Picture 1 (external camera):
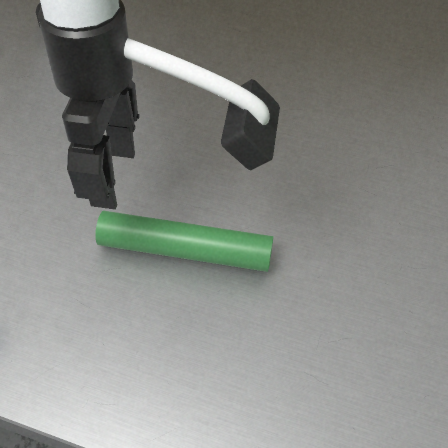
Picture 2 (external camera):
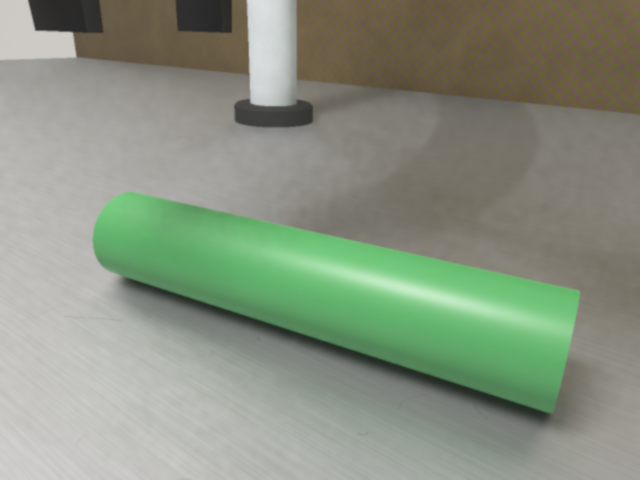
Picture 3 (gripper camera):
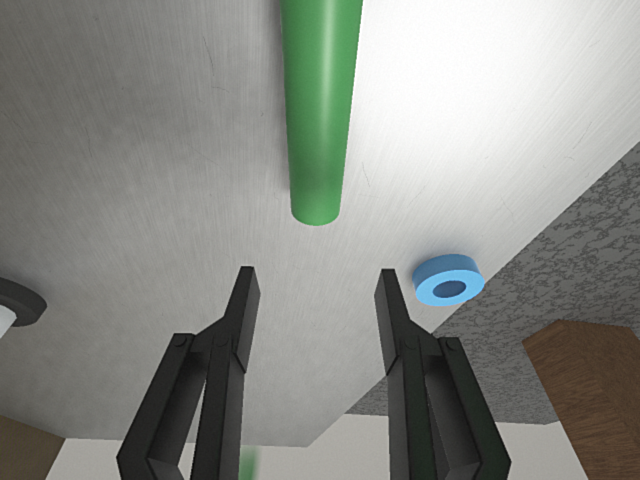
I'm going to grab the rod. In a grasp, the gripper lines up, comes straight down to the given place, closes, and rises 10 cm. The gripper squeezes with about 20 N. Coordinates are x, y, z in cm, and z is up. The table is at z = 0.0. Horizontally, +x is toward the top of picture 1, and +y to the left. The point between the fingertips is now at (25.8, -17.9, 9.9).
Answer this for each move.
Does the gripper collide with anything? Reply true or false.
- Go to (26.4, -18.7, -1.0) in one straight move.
true
